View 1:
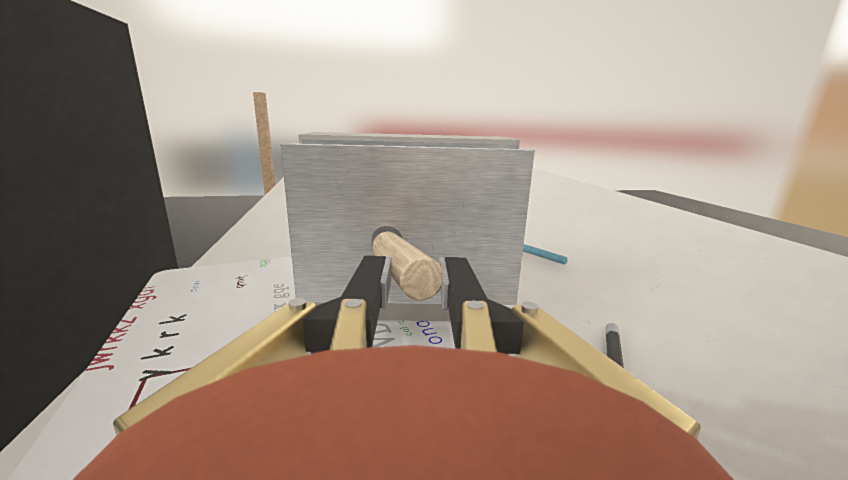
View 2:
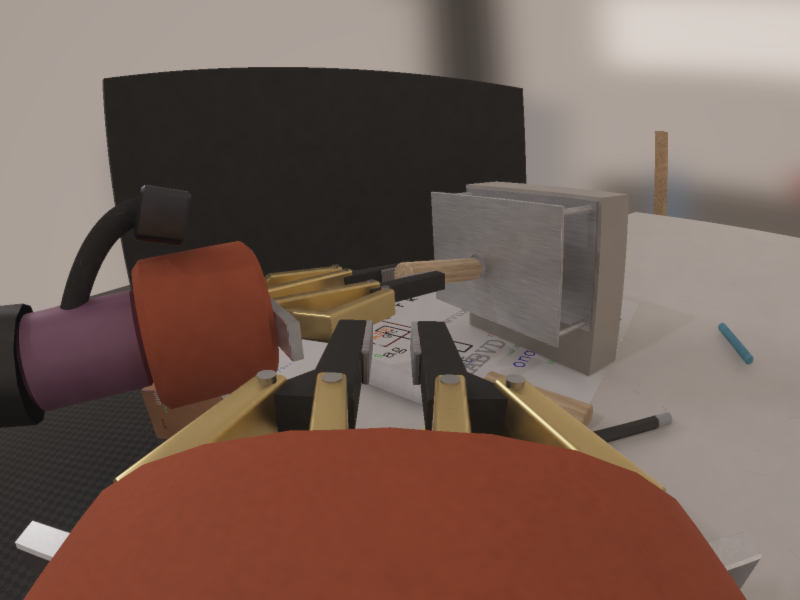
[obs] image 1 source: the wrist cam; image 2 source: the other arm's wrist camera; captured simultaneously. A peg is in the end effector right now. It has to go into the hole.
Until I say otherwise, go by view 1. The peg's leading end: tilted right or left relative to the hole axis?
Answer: Left
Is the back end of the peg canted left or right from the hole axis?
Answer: Right
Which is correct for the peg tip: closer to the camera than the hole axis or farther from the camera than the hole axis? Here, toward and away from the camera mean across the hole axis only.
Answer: Farther
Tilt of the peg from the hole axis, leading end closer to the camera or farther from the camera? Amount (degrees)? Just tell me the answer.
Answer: Farther, 13 degrees
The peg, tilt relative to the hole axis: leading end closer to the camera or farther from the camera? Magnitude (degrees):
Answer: Farther, 13 degrees
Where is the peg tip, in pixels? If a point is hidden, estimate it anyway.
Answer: [387, 245]
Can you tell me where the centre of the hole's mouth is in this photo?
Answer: [386, 241]
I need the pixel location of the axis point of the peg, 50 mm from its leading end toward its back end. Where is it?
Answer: [407, 264]
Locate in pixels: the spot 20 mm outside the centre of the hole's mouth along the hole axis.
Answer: [384, 254]
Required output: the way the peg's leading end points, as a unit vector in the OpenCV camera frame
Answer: [-0.26, -0.14, 0.95]
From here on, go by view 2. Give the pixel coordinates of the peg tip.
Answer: [473, 269]
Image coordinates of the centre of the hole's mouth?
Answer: [477, 266]
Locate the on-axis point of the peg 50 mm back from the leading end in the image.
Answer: [429, 273]
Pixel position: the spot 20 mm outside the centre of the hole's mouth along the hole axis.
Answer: [456, 271]
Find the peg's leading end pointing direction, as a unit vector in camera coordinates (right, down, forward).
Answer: [0.68, -0.11, 0.72]
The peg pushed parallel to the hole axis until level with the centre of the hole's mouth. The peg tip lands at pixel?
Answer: [477, 267]
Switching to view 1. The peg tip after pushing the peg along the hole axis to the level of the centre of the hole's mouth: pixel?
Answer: [387, 243]
